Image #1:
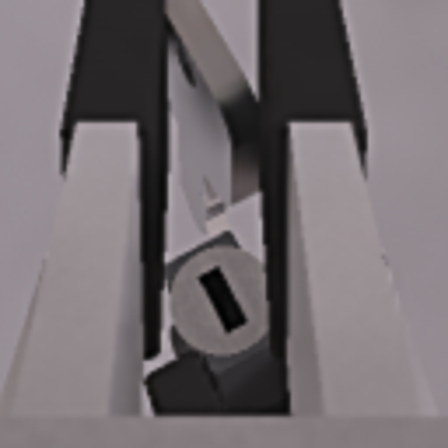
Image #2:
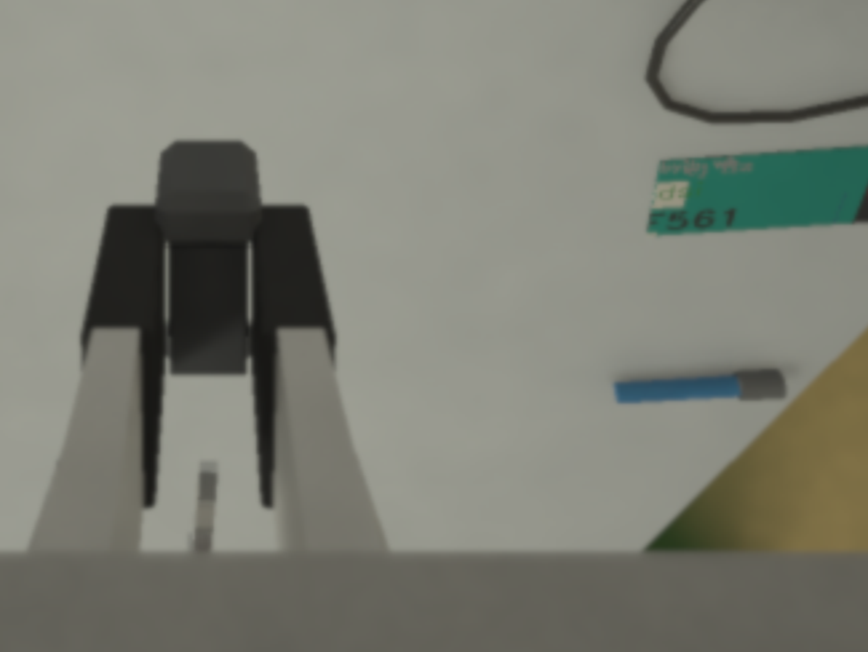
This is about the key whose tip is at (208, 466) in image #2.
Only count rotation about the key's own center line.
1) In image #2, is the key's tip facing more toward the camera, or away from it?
toward
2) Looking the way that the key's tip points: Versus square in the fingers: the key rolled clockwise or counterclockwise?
counterclockwise
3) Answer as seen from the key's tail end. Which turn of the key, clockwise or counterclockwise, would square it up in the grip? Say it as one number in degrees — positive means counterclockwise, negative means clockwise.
-26.8
